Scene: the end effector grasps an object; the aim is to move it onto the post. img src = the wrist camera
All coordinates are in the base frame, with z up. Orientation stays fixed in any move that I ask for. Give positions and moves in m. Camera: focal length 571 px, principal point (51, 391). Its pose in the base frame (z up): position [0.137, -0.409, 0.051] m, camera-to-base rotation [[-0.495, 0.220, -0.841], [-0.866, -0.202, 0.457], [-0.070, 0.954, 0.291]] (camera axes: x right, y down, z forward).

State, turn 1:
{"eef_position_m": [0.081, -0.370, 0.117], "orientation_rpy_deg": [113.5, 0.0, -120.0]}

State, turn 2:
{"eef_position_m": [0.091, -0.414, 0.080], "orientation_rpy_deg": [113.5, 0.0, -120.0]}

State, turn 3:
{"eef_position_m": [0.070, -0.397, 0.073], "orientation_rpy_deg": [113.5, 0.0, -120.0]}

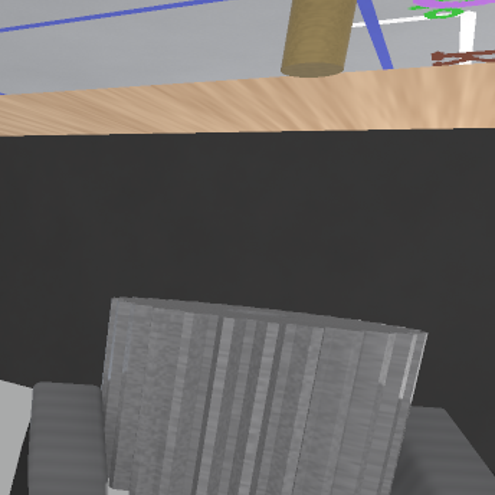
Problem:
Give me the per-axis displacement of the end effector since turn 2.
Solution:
[-0.021, 0.017, -0.007]

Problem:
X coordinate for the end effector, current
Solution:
0.070 m

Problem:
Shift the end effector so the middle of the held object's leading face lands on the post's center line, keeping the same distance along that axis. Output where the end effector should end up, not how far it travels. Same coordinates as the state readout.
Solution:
[0.063, -0.397, 0.073]

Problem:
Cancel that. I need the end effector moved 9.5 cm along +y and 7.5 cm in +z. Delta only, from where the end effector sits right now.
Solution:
[0.000, 0.095, 0.075]
